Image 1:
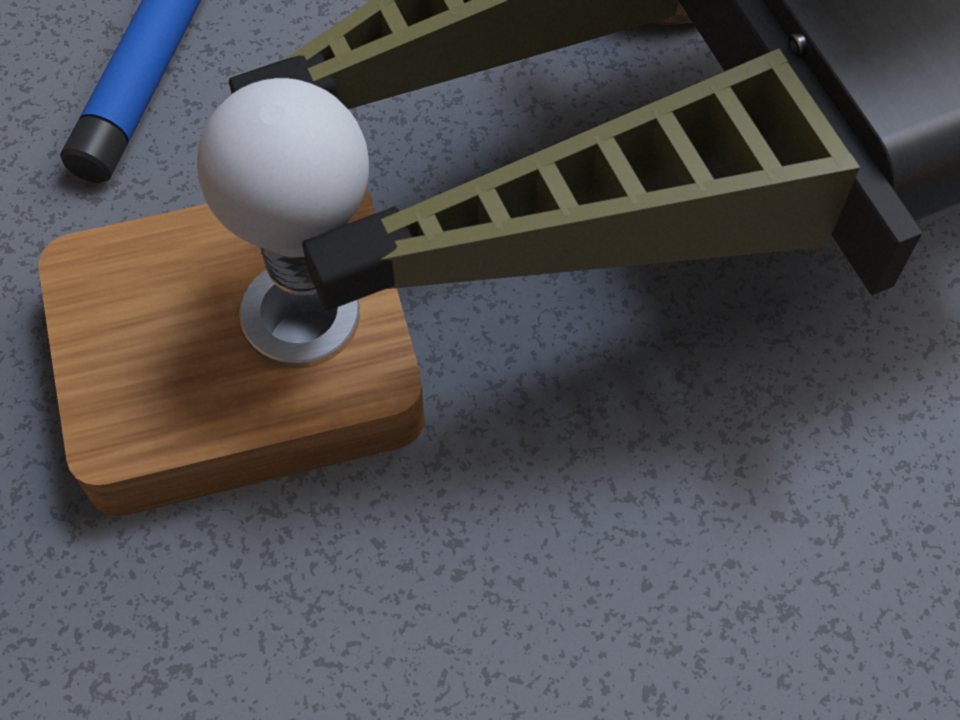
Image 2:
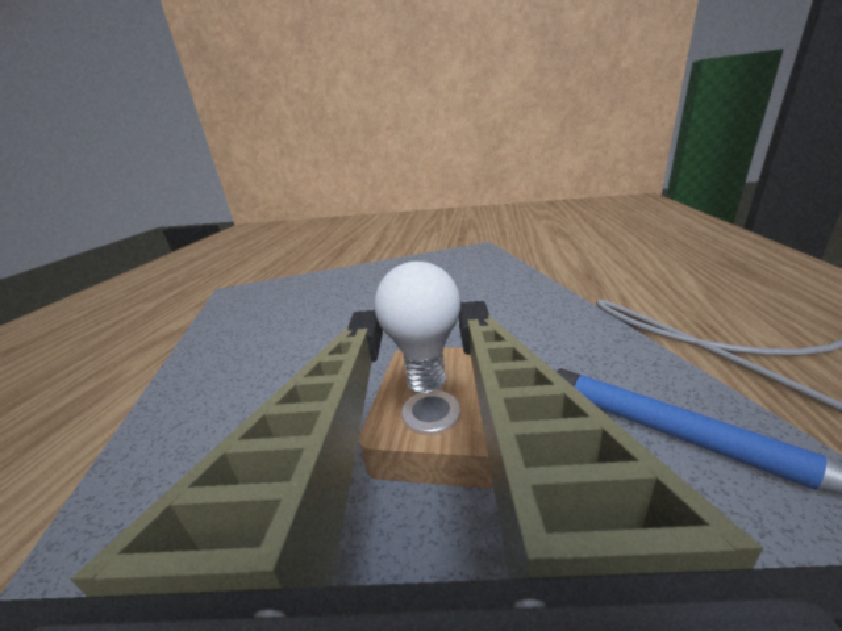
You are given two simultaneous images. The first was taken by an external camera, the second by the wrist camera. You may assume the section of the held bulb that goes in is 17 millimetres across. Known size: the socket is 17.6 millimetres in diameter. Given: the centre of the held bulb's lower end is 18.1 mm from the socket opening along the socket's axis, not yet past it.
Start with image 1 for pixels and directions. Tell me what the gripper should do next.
Shift the held bulb 3.4 mm left. Then guide it straight in.
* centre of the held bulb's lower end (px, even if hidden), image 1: [304, 263]
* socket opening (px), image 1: [299, 308]
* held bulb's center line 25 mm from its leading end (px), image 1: [291, 199]
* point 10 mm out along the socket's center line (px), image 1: [294, 286]
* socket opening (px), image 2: [430, 408]
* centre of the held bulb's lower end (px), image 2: [426, 381]
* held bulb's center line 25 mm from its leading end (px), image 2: [420, 331]
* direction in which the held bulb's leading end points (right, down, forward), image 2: [0.10, 0.89, 0.45]
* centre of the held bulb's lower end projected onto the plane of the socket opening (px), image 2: [430, 413]
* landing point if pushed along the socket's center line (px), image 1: [313, 304]
